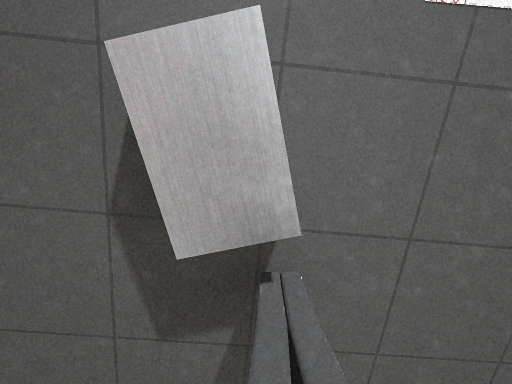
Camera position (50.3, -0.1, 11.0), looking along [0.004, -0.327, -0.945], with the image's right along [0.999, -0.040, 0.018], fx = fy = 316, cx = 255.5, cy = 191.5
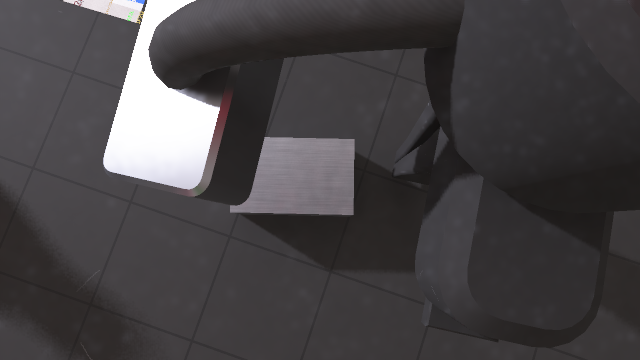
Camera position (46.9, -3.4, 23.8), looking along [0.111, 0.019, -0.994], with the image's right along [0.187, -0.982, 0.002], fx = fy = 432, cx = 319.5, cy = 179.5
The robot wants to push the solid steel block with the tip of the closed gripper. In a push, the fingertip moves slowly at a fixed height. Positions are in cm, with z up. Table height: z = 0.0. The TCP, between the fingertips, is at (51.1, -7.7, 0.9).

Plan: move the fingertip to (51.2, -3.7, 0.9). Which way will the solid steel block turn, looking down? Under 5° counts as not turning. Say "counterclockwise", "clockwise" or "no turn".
counterclockwise
